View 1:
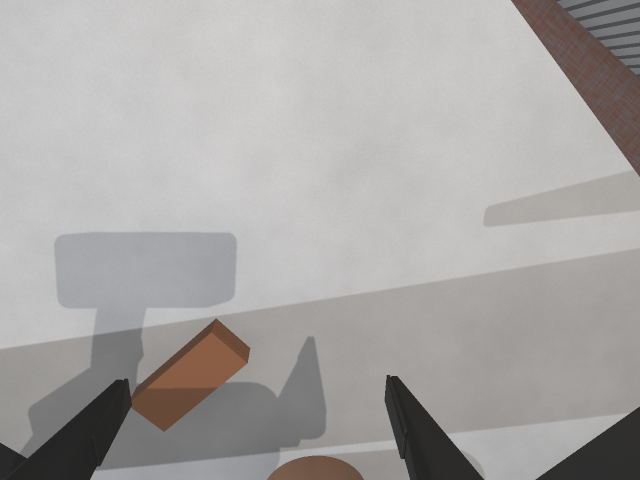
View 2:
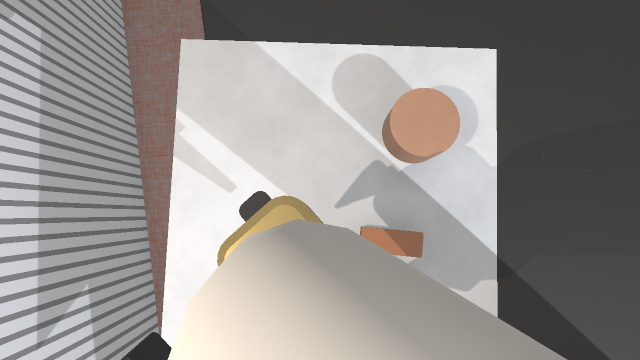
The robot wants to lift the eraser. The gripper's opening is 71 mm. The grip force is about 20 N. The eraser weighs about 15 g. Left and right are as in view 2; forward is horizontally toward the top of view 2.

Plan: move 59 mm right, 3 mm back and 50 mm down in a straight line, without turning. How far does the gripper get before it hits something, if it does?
All the way
